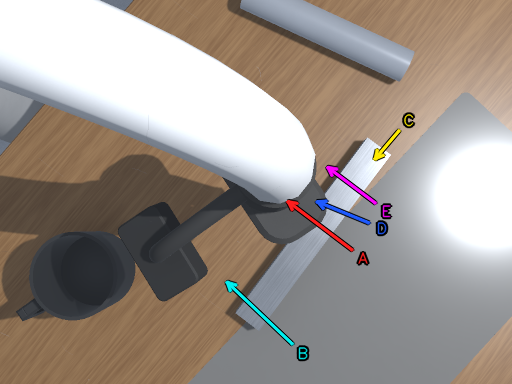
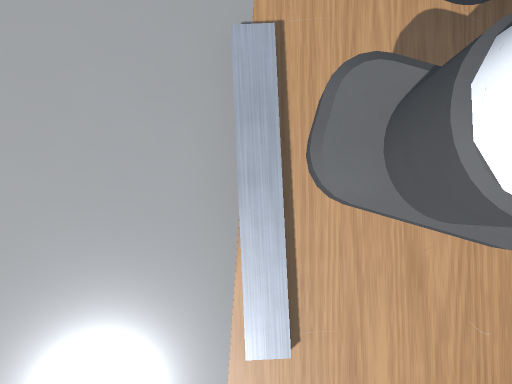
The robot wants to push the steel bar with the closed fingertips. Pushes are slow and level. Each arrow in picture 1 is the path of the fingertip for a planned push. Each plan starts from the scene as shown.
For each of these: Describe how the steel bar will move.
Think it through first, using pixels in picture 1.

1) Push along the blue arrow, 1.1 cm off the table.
Center of mass: (312, 233)
Path: (368, 222) to (317, 201)
Looking along the push, its line passes 3.4 cm right of the center of mass.
Pushing on the right turns it counterclockwise.
Answer: It slides, and turns counterclockwise by about 20° (seen from above).

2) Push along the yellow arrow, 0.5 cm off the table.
Center of mass: (312, 233)
Path: (398, 130) to (375, 158)
The line of the push goes through the center of mass.
That leaves almost no lever to turn it.
Answer: It slides along with almost no turn.
